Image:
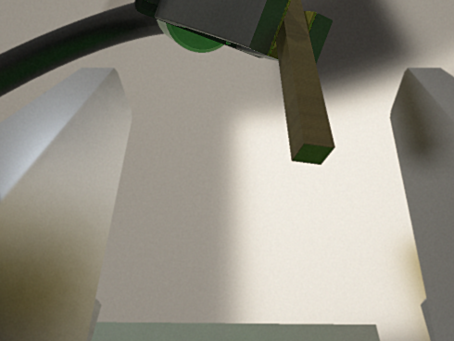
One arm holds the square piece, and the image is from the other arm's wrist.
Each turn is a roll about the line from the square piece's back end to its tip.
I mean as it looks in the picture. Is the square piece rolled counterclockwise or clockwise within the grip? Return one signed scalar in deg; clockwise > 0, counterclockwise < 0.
-12
